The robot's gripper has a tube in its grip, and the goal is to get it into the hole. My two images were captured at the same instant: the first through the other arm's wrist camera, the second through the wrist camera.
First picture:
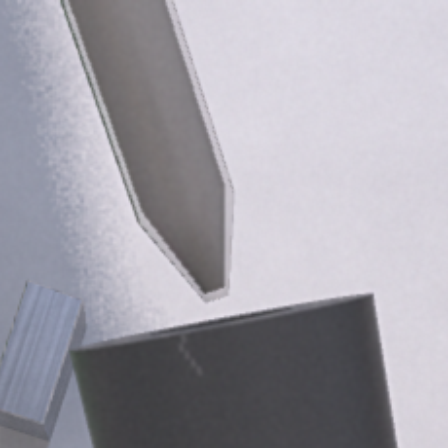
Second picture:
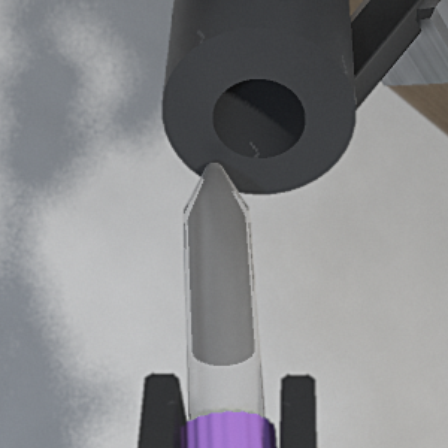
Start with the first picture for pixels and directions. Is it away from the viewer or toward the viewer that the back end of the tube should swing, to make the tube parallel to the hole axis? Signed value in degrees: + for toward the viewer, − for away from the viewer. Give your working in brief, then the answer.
If it were straight, the tube would be seen about 90° from end-on
It's seen about 91° from end-on
Its back end leans 91 - 90 = 1° away from the viewer, so its tip points toward the viewer
Final answer: 1
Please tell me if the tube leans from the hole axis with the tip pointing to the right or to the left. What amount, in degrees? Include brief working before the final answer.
Tip at (217, 299)
20 mm back along its center line: (143, 79)
If it were straight, that would be at (171, 72)
The difference has a component of 28.5 px to the left
At about 11.1 px/mm, that's 28.5 / 11.1 = 2.6 mm
Its back end leans asin(2.6 / 20) = 7° that way, so its tip points to the right
Final answer: Right, 7 degrees
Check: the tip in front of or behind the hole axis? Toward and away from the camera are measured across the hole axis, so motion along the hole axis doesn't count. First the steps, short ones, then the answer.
The first picture: tip at (217, 299), hole at (222, 321)
The second picture: tip at (214, 168), hole at (259, 120)
Let g be the gap along the axis, d the offset away from the first picture's camera, and s the offset to the right in the first picture
s ≈ 0.0 mm
In the first picture it looks 2.1 mm out along the axis: 1.0 g + 0.03 d = 2.1
In the second picture it looks -6.3 mm across the axis (right is positive): -0.68 d - 0.74 s = -6.3
Solving: g = 1.8 mm, d = 9.3 mm
Final answer: Behind
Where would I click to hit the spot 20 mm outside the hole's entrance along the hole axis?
(171, 72)
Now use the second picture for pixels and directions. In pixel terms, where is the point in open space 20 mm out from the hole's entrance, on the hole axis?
(256, 227)
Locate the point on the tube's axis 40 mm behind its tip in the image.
(227, 418)
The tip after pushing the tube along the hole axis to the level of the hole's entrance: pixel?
(214, 159)
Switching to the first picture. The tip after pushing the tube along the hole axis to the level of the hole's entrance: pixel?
(221, 318)
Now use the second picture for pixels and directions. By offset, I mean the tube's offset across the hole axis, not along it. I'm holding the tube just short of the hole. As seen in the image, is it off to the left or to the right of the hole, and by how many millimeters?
To the left, 6.1 mm
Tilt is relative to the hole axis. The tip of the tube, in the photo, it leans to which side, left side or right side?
left
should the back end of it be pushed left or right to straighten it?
left
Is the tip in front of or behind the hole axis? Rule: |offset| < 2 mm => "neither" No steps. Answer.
Behind
